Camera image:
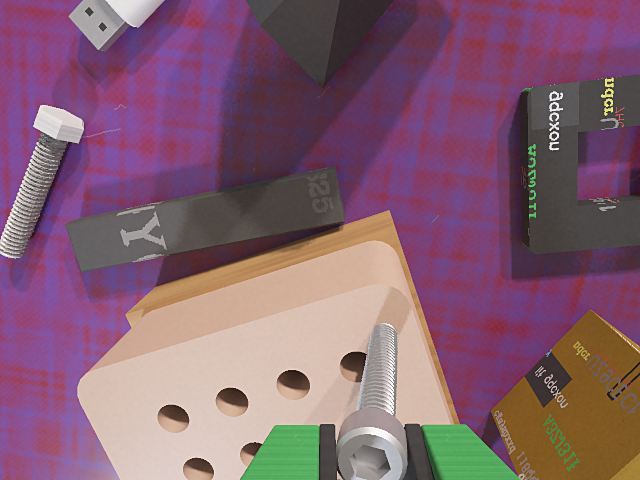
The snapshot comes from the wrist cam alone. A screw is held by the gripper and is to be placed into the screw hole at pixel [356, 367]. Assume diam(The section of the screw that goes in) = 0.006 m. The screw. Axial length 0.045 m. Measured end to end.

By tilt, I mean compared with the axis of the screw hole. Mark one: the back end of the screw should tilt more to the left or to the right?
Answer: right

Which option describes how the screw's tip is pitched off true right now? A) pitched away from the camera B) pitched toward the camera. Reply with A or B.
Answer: A

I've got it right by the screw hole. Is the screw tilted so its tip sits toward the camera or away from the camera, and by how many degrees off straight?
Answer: Tip away from the camera, 5.1°

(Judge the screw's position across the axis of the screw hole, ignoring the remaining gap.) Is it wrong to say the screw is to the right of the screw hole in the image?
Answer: No

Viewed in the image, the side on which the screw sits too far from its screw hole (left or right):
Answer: Right

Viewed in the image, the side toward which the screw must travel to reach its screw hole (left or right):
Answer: Left

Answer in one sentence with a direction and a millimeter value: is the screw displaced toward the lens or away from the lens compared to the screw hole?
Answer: It is displaced 7 mm toward the lens.

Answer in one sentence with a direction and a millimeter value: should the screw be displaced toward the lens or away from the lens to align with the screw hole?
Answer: It should be displaced 7 mm away from the lens.

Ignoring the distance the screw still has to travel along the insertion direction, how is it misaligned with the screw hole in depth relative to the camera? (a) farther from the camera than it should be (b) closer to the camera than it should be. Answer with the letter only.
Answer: b
